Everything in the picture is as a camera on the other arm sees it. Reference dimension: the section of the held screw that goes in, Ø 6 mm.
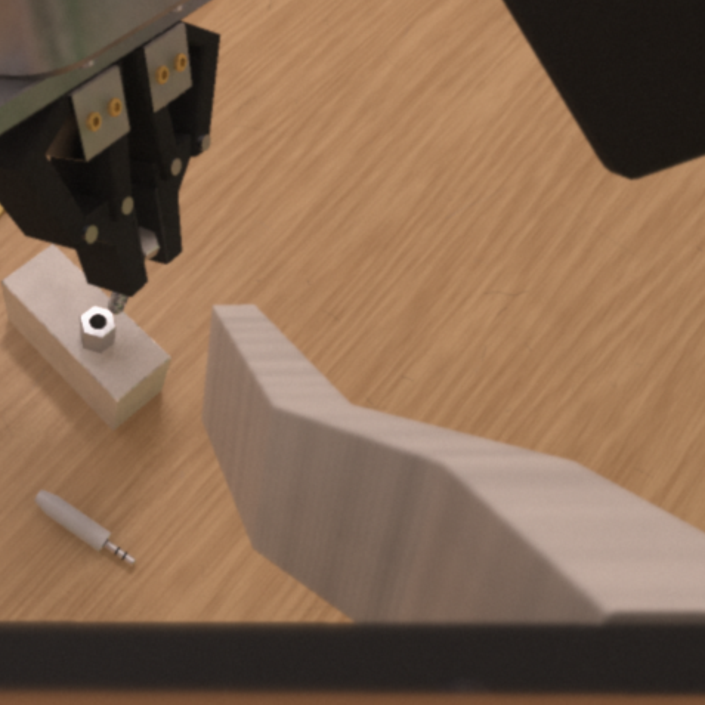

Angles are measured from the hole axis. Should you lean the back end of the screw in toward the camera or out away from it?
toward

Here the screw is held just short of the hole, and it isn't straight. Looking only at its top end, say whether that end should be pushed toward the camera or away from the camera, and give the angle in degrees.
Toward the camera, 1.9°

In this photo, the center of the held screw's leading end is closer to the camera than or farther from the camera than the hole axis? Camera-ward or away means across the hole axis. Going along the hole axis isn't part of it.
closer

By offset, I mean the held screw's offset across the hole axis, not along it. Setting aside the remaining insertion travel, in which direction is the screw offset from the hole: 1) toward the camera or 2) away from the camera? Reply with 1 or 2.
1

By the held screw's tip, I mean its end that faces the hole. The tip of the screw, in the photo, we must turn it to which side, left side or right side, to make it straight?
right

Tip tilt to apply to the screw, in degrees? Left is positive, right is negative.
-8.8°

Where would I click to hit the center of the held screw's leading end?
(115, 307)

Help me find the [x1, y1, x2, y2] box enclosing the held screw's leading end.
[107, 300, 123, 314]

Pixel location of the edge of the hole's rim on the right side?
(107, 322)

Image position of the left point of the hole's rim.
(88, 320)

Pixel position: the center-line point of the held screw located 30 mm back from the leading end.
(135, 258)

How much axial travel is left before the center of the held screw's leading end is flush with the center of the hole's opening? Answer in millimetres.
30.1 mm

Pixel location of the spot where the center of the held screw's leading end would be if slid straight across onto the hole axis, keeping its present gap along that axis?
(100, 281)

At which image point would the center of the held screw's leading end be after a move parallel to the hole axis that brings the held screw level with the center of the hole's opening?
(111, 346)
